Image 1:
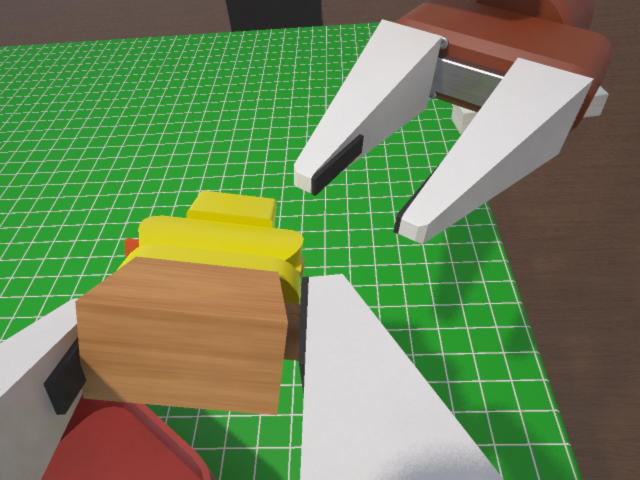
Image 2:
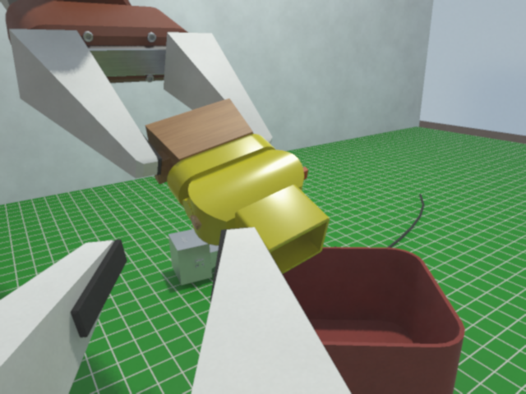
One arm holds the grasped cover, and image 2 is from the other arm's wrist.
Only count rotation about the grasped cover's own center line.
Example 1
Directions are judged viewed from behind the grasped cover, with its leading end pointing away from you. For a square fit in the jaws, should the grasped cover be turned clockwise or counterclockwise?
Counterclockwise
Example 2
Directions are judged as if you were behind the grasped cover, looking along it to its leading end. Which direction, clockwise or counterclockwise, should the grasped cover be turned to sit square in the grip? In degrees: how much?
Counterclockwise, 13 deg
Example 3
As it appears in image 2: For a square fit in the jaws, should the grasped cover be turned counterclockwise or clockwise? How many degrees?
Clockwise, 13 deg
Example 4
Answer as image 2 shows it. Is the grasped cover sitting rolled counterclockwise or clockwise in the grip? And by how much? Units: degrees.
Counterclockwise, 13 deg
